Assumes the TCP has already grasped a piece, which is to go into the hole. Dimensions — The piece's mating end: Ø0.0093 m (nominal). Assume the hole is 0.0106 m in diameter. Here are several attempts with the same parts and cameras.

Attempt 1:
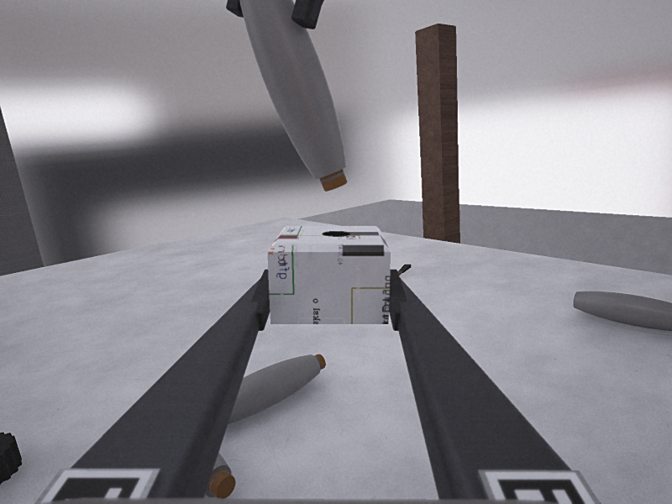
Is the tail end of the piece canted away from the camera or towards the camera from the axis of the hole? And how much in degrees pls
2° towards
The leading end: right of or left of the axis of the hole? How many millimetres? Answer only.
0.1 mm left
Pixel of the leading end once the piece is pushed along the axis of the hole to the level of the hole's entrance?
x=336, y=233
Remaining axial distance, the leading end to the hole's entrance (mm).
17.8 mm

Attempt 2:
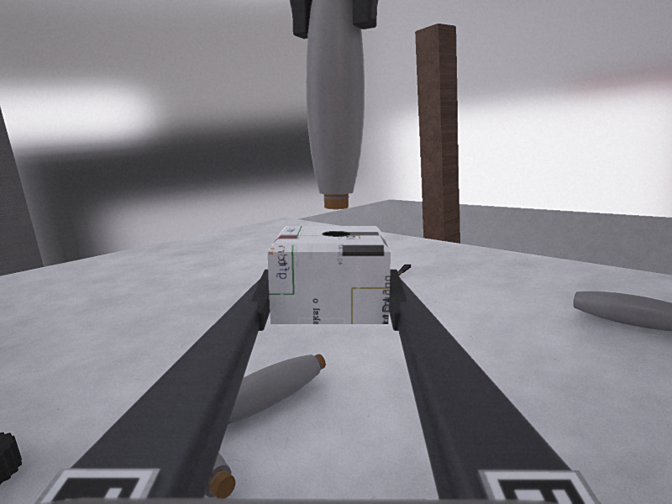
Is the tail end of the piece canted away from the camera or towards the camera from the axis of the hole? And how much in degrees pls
0°
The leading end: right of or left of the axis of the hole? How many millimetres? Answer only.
0.1 mm right
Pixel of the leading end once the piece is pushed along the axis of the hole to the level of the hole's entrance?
x=336, y=233
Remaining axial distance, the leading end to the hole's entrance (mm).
10.1 mm

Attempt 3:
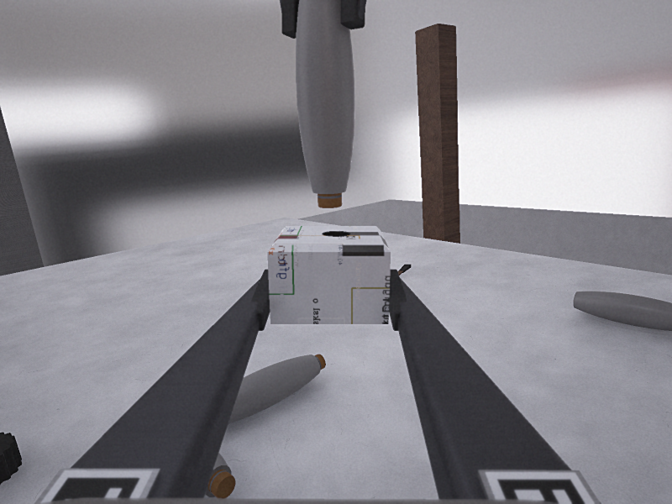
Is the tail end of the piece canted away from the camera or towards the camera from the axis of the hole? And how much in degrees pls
3° towards
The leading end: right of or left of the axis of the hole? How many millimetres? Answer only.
2.4 mm left
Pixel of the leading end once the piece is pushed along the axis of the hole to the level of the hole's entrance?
x=330, y=232
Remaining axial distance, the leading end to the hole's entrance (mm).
10.3 mm

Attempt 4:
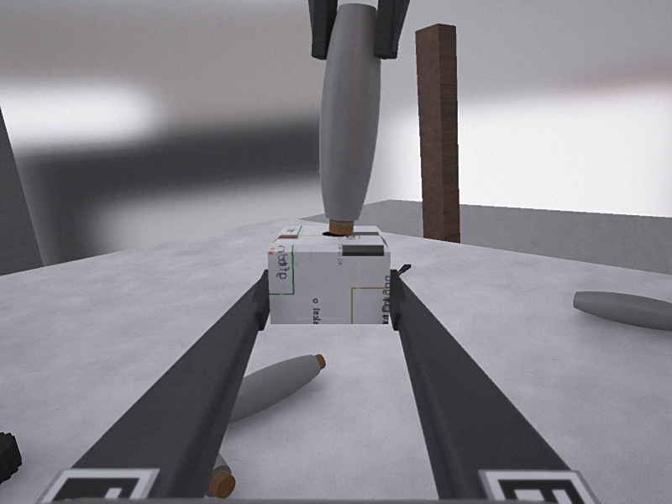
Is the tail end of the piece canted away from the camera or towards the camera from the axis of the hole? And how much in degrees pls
2° towards
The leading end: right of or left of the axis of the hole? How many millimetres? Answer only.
1.8 mm right
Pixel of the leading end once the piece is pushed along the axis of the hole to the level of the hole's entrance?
x=340, y=234
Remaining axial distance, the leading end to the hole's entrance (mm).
1.1 mm

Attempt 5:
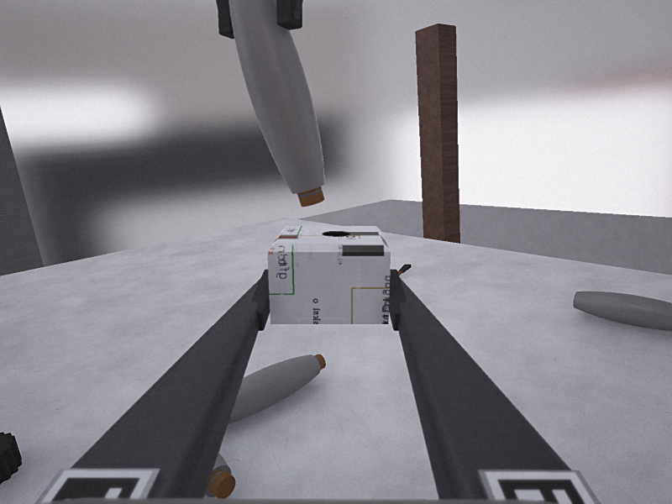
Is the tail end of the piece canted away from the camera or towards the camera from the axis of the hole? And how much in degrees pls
1° towards
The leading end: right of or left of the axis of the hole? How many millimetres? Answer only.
8.7 mm left
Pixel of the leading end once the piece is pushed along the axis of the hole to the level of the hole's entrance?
x=313, y=234
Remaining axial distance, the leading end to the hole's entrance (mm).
12.0 mm

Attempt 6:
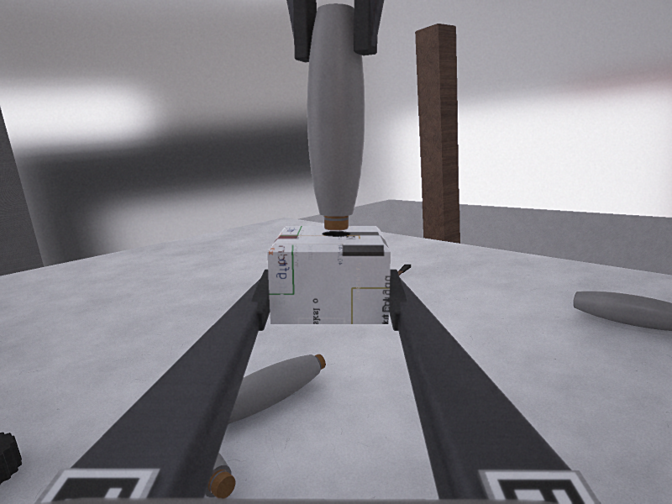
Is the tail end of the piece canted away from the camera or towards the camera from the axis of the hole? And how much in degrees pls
0°
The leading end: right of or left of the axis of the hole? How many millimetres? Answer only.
0.0 mm
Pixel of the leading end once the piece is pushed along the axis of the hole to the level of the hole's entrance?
x=336, y=233
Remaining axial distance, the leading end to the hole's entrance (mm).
2.1 mm

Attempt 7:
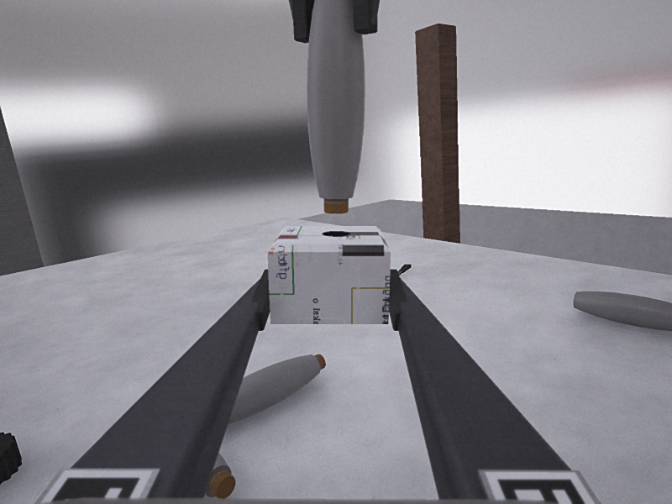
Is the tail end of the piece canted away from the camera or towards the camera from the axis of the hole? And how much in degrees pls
0°
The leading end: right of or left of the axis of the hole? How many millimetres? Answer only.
0.0 mm
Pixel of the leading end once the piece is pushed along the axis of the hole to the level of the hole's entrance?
x=336, y=233
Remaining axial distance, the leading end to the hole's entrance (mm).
8.4 mm

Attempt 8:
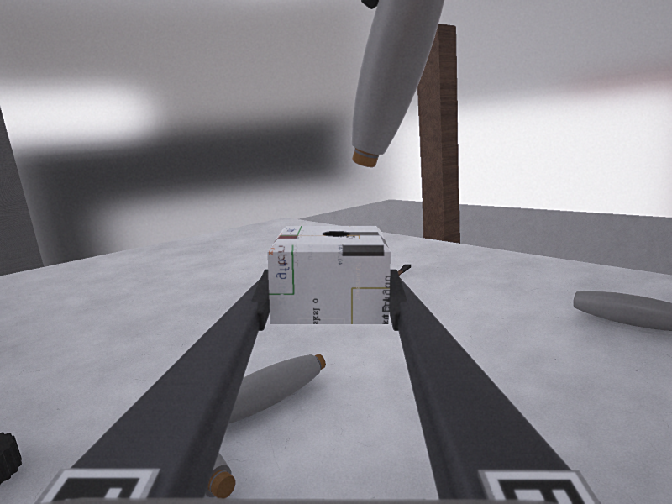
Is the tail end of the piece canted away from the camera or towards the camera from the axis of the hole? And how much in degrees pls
15° towards
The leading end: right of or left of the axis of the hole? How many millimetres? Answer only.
10.3 mm right
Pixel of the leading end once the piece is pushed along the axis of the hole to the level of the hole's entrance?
x=362, y=232
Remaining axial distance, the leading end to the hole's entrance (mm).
26.6 mm
